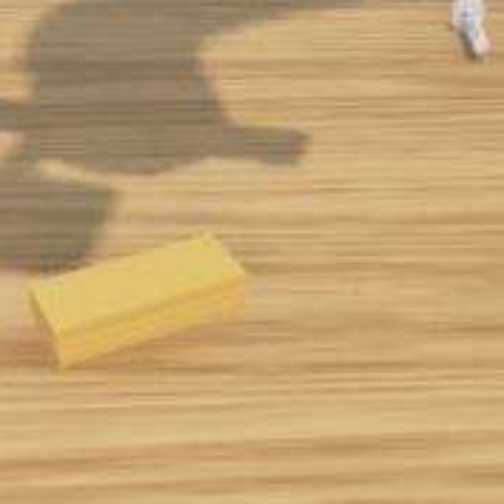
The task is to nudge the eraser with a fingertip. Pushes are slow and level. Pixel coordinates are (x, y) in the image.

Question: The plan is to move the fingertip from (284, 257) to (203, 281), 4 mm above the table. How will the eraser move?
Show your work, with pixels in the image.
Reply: In the image, it goes mostly left.
The center of mass is at (139, 296). Projected to the push's height, it's at (140, 300).
The push's line passes through the center of mass.
Pushing left, through the center of mass, slides it with almost no turn.
Answer: It slides along with almost no turn.
